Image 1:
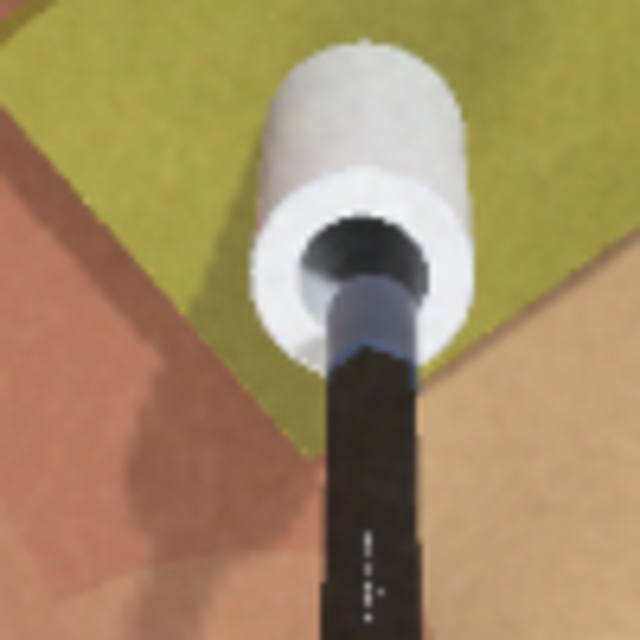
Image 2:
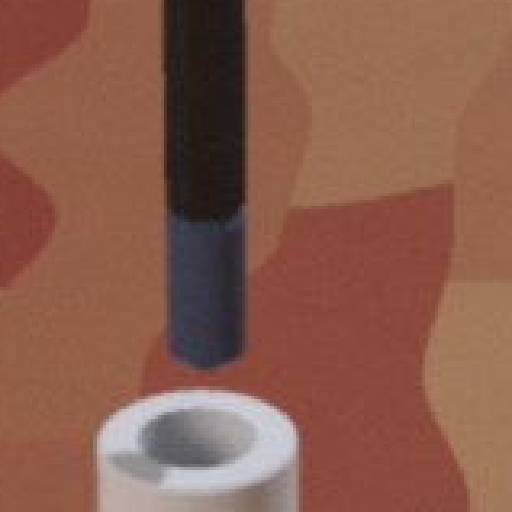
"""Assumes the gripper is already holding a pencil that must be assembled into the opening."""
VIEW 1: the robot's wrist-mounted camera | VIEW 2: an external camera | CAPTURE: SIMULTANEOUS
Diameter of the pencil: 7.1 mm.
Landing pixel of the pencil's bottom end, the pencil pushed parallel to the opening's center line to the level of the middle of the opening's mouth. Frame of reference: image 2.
(208, 437)

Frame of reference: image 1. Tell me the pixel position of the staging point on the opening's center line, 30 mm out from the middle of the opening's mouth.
(361, 434)

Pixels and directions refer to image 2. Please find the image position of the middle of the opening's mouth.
(197, 437)

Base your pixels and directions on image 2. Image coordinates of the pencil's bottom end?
(207, 356)

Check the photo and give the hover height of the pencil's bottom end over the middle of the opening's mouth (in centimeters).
0.84 cm

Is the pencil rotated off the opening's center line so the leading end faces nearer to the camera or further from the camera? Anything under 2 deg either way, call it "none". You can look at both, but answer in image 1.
none

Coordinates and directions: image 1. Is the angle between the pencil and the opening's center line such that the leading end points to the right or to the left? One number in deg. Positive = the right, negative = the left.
0.0

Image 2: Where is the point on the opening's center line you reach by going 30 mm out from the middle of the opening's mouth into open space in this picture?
(193, 139)

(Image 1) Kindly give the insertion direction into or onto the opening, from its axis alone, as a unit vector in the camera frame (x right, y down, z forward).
[0.00, -0.52, 0.85]

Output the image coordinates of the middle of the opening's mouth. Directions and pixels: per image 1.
(362, 278)

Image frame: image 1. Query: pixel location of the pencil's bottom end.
(372, 312)

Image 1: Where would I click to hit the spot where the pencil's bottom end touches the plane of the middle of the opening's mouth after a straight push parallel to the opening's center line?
(372, 272)

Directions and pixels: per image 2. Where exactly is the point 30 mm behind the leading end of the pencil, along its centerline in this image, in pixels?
(204, 49)

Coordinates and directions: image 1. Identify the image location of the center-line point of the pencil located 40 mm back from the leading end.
(372, 538)

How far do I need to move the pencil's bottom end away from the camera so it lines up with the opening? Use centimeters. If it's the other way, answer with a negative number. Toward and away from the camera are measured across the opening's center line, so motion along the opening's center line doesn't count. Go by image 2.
-0.01
